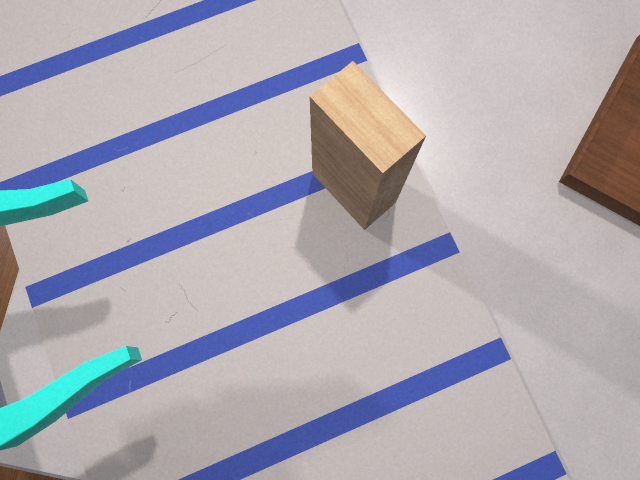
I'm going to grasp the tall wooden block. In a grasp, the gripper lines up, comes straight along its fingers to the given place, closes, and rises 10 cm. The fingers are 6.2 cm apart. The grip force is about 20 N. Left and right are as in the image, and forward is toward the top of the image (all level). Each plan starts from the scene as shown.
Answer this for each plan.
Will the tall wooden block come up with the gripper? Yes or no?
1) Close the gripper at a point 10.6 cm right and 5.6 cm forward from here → Yes
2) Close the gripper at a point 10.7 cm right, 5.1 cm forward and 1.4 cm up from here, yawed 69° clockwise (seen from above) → Yes
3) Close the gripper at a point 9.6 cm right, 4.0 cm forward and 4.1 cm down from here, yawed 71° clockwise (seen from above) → Yes
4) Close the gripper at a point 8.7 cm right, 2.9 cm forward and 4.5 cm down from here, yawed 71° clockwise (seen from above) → No
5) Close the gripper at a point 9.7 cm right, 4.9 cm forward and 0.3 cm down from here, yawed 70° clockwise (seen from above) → Yes
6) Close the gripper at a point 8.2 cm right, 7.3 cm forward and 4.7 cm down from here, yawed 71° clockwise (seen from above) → No
